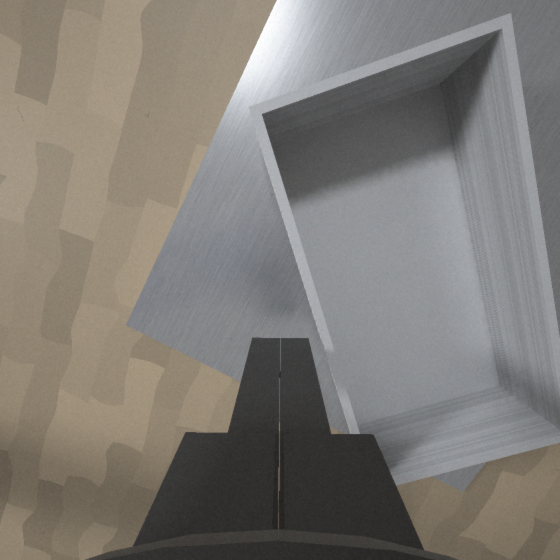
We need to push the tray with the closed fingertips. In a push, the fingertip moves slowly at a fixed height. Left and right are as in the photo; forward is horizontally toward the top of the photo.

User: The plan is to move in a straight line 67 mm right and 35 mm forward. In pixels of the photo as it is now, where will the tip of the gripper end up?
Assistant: [421, 280]

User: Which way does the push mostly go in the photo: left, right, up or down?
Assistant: right

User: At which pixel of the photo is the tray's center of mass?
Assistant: [401, 277]

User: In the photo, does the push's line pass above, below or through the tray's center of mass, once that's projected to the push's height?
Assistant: Through it

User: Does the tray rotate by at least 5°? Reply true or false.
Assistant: false
